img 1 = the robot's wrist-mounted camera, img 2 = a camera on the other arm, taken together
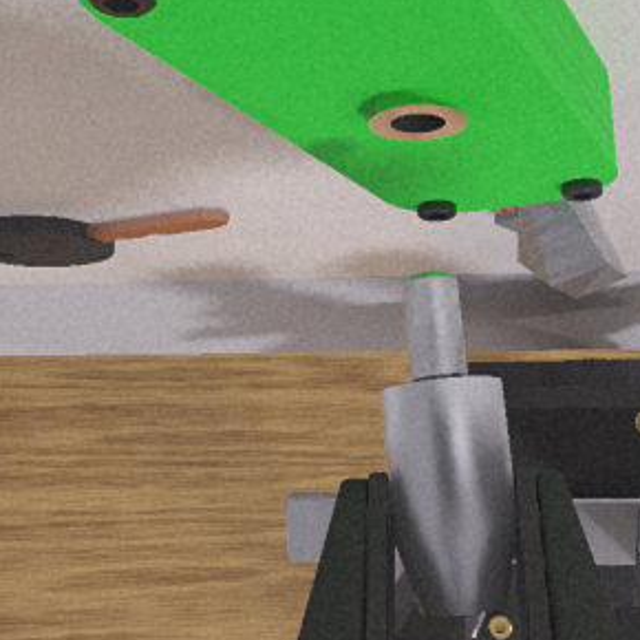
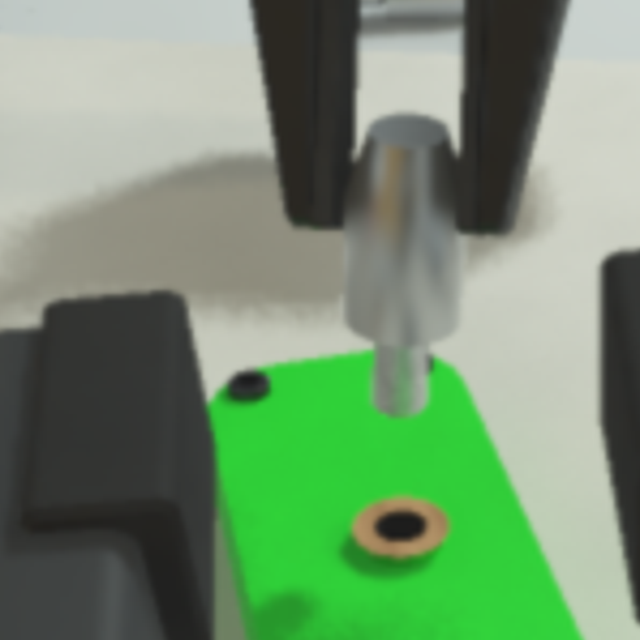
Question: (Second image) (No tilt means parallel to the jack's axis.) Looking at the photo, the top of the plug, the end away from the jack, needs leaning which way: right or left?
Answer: left

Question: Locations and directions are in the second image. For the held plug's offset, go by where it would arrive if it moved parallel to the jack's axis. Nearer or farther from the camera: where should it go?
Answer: farther

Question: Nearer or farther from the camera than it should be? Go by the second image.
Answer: nearer
